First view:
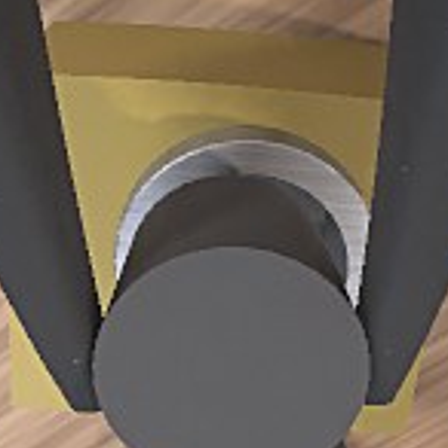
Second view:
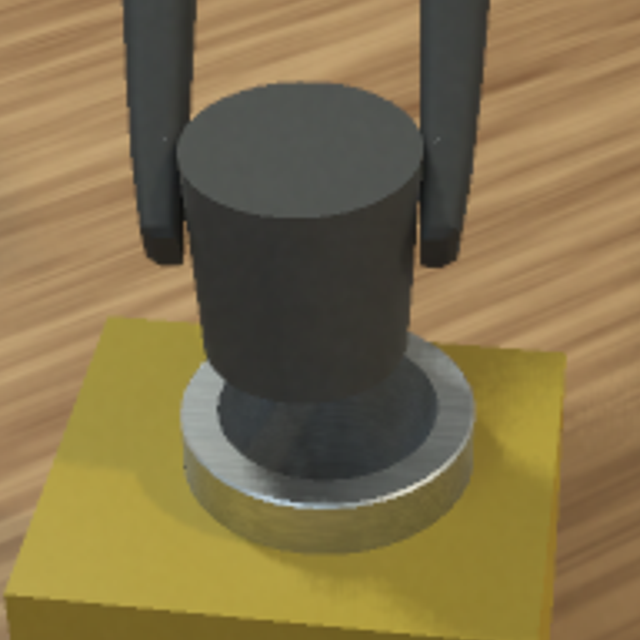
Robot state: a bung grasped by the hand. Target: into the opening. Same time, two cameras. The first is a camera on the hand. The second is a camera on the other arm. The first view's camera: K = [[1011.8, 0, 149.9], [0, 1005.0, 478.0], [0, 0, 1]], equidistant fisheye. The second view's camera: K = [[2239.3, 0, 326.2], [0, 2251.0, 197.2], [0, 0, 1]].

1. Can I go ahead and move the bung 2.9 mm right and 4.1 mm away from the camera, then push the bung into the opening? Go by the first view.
Yes. It's already straight, so go ahead.
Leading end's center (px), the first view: x=228, y=268
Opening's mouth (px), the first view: x=247, y=269
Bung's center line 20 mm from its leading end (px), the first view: x=230, y=330
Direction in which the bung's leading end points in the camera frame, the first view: [0.05, -0.58, 0.82]
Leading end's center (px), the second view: x=305, y=337
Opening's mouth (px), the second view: x=327, y=405
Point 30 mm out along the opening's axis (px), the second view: x=323, y=230
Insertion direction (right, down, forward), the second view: [0.02, 0.82, 0.57]
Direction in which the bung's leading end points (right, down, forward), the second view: [0.02, 0.82, 0.57]
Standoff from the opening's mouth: 8.9 mm
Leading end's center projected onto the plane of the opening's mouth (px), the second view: x=307, y=386
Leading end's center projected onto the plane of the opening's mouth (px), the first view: x=227, y=245
